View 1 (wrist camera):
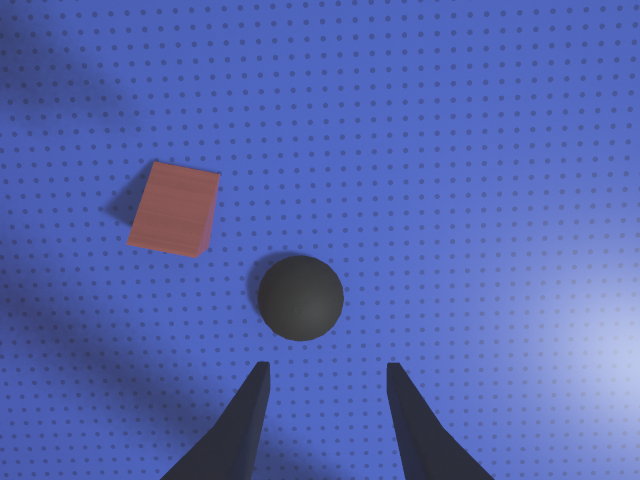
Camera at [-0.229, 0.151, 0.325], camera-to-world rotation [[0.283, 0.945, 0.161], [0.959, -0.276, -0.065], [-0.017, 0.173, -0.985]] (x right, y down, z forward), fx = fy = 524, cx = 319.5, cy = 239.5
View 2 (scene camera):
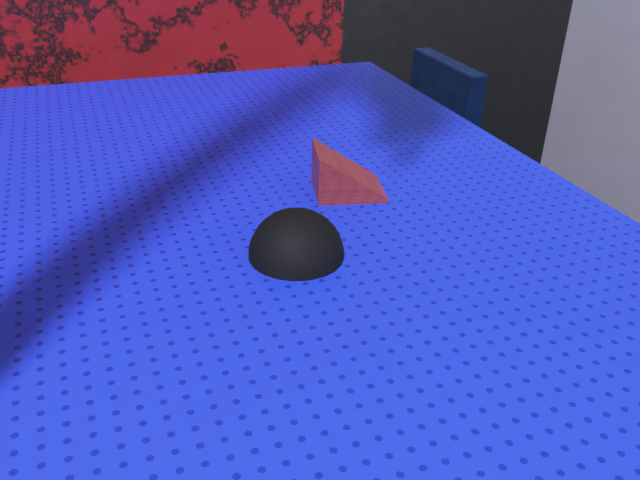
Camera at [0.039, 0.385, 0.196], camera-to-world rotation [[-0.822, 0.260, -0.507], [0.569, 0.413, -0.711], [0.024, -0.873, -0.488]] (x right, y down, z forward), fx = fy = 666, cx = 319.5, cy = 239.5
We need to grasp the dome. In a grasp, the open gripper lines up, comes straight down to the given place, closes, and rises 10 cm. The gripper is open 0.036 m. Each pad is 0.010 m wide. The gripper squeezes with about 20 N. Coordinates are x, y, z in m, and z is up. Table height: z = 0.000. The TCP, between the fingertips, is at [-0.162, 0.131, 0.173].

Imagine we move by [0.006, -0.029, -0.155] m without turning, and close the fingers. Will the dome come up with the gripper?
No
